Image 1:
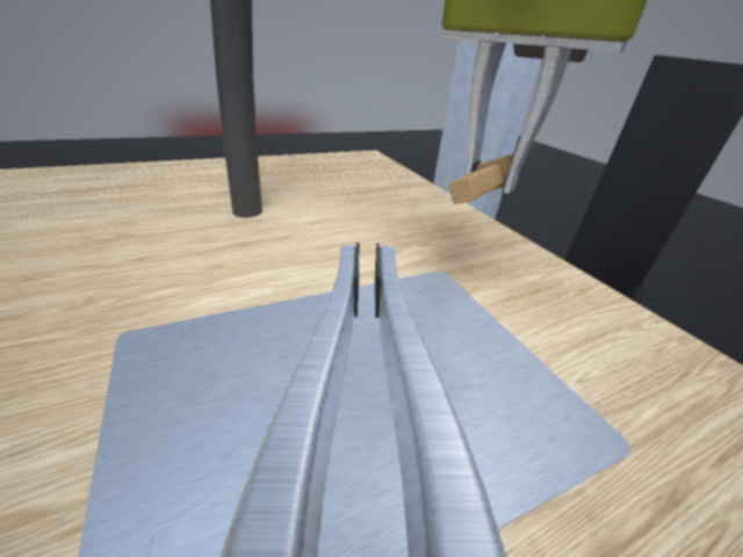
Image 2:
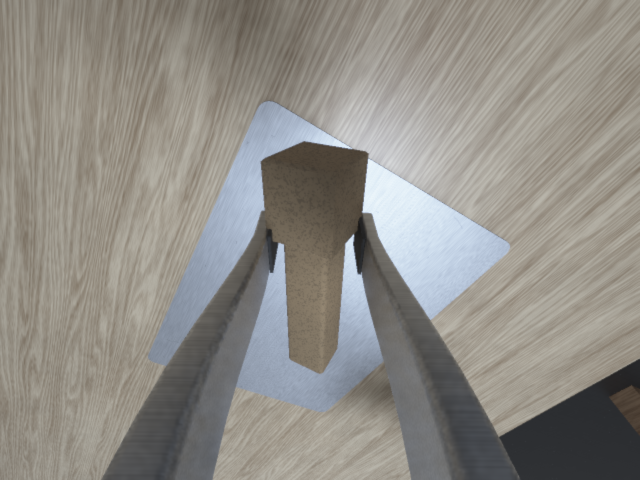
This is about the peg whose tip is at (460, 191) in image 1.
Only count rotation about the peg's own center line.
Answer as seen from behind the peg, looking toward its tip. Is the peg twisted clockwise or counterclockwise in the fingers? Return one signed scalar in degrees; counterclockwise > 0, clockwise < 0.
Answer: -28
